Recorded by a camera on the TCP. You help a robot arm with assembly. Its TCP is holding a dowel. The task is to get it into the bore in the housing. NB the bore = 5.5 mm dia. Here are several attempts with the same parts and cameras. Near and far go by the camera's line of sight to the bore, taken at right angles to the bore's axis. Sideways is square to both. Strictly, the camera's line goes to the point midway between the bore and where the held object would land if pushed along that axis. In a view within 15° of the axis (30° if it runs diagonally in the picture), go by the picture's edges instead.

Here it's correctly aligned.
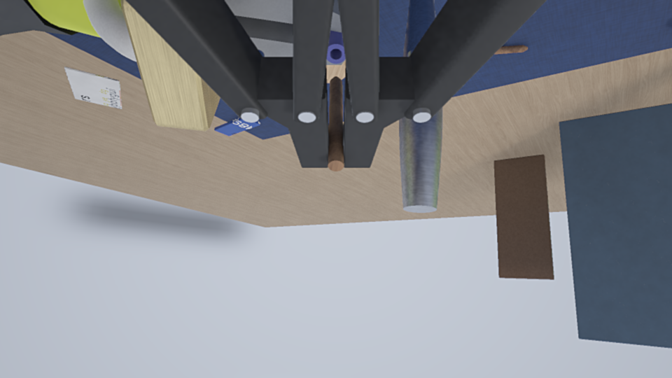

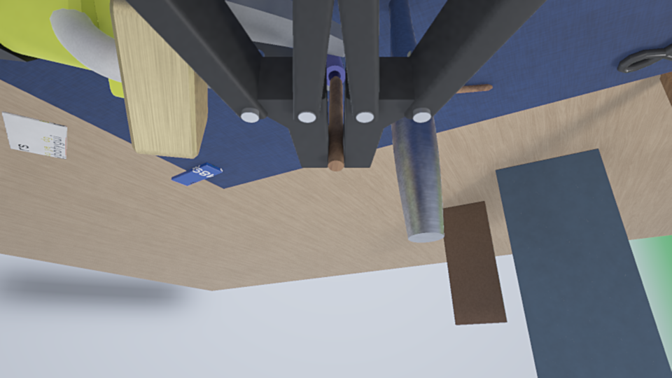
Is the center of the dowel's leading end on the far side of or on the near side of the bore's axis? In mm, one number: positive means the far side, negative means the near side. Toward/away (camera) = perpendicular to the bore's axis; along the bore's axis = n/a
-1.4

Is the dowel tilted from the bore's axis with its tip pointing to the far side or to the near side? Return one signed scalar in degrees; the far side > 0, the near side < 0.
-6.0
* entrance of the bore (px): (334, 76)
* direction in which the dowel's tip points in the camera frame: [0.00, -0.77, 0.64]

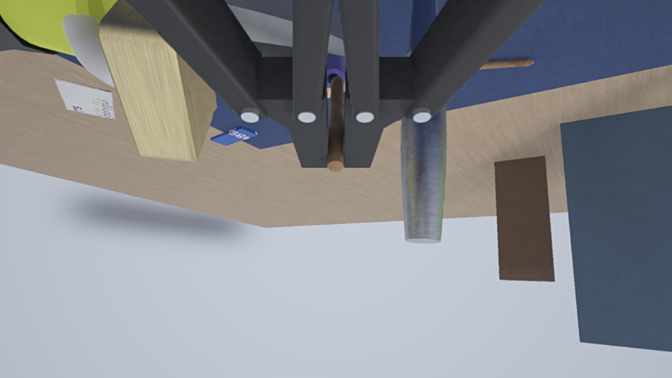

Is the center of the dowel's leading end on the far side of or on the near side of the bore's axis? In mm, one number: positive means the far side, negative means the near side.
-0.8

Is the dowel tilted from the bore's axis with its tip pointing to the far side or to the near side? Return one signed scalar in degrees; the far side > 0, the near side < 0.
-0.4
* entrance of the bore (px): (333, 79)
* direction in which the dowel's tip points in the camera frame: [0.02, -0.77, 0.64]

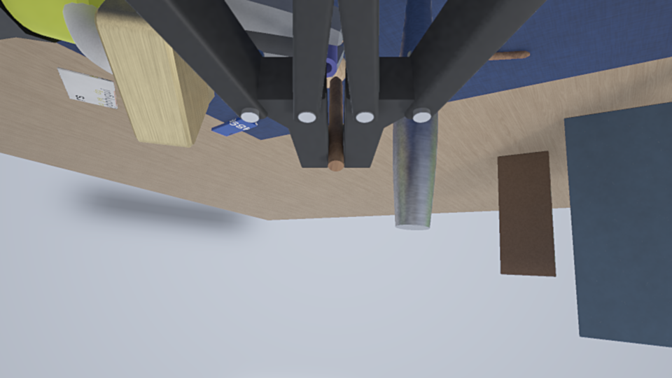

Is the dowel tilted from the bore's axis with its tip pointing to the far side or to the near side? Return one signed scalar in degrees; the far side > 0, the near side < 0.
+1.1
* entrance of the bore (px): (325, 68)
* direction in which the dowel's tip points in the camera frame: [0.00, -0.77, 0.64]

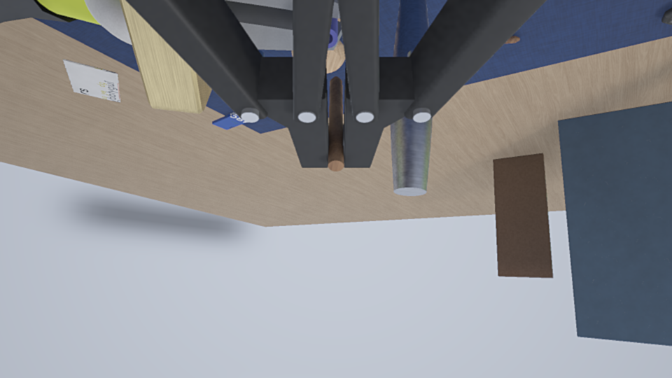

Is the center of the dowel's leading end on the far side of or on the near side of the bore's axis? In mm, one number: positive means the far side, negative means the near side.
+2.3

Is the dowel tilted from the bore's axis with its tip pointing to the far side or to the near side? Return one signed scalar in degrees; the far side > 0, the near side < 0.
0.0
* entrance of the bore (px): (327, 38)
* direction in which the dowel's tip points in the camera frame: [0.00, -0.77, 0.64]

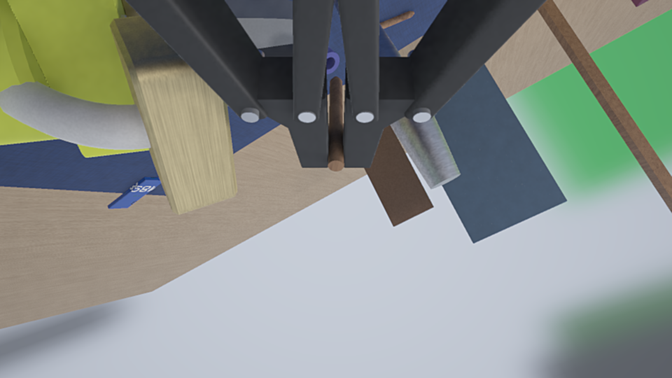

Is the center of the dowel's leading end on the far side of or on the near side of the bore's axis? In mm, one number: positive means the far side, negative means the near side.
+3.4

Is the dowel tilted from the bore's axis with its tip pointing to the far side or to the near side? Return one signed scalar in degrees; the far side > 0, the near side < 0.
+20.2
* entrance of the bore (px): (329, 63)
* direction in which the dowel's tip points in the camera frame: [0.00, -0.77, 0.64]

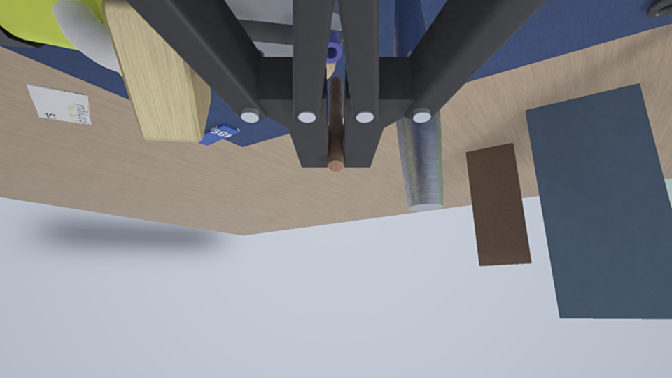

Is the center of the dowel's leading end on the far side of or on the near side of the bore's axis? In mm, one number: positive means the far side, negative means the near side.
+4.6
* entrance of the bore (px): (331, 52)
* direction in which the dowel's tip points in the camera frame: [0.00, -0.77, 0.64]
